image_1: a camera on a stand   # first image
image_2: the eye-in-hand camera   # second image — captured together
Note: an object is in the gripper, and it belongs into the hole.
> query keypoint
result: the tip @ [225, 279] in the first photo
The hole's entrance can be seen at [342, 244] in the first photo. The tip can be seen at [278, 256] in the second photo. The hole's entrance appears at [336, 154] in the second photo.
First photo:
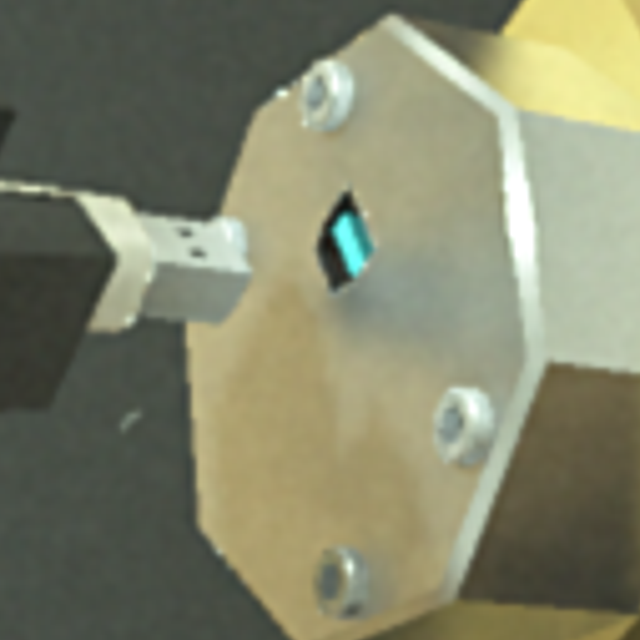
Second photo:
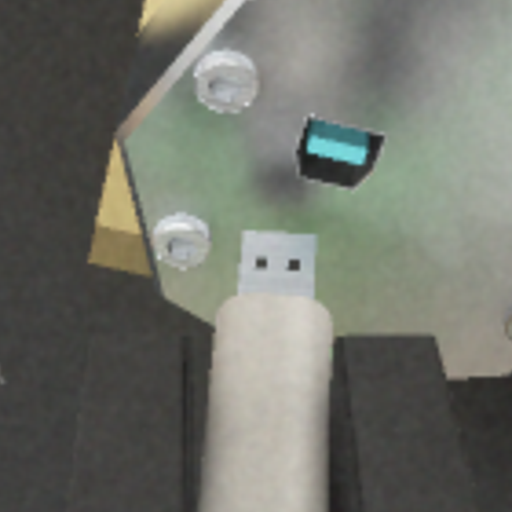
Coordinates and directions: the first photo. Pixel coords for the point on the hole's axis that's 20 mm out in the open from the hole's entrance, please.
[167, 217]
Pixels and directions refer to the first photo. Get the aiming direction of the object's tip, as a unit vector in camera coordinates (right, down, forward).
[0.84, 0.14, 0.53]
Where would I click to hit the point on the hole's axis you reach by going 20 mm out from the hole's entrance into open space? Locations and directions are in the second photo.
[329, 272]
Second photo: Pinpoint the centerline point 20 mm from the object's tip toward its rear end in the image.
[270, 382]
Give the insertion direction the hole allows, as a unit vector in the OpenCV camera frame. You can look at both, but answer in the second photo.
[0.11, -0.66, 0.74]
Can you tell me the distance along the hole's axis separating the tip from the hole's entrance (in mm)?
7
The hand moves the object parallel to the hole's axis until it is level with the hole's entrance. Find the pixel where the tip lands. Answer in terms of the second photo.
[281, 218]
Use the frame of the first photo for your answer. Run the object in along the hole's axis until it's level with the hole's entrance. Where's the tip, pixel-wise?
[283, 287]
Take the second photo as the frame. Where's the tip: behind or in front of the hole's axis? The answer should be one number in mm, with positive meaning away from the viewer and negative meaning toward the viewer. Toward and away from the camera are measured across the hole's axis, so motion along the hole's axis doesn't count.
+9
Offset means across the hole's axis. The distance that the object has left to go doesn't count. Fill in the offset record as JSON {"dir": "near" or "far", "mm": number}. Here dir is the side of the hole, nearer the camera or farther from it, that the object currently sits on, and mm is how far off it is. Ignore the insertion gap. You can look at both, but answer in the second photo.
{"dir": "far", "mm": 9}
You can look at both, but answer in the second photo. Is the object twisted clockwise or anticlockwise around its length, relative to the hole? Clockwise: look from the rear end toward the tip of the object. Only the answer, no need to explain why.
anticlockwise
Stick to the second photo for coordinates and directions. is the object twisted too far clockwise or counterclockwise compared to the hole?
counterclockwise
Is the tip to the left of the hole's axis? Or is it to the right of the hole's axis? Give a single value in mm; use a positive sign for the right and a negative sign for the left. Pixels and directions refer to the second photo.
-6
